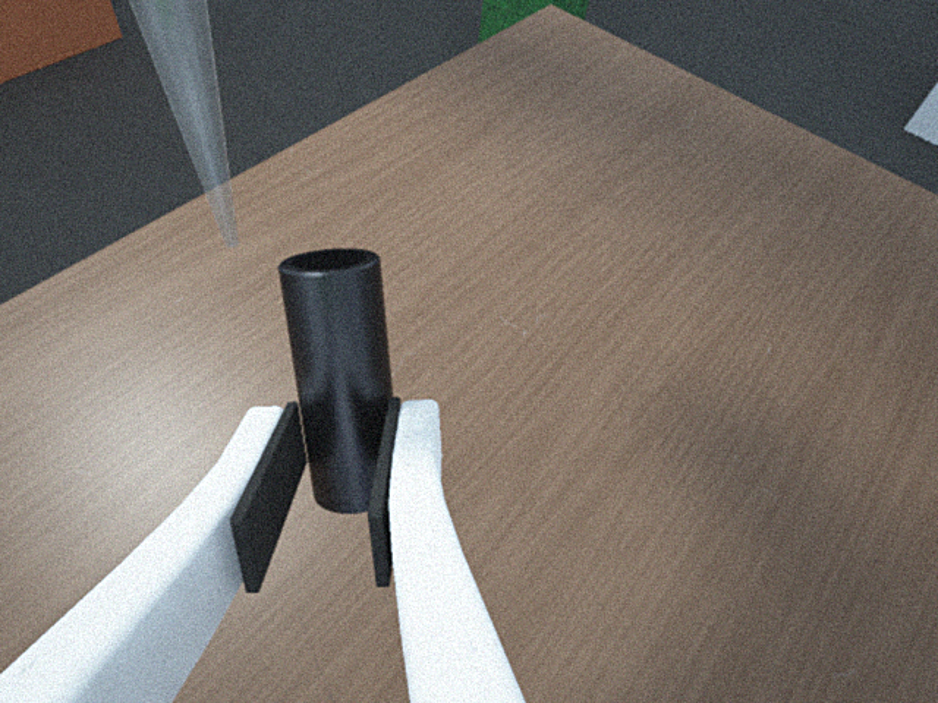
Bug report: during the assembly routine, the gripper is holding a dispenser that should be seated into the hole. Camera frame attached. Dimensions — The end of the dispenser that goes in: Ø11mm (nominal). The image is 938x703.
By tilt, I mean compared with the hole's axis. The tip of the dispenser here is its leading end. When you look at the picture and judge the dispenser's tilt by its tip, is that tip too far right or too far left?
The tip is too far right.
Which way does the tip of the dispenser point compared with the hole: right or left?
Right
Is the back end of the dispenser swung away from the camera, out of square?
No
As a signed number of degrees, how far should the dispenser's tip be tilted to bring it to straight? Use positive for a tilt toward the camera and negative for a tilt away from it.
+10°
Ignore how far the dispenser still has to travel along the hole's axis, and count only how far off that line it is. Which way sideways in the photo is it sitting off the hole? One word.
left
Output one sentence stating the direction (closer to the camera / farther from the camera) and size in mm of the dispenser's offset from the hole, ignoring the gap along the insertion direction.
The dispenser is 17.4 mm farther from the camera.
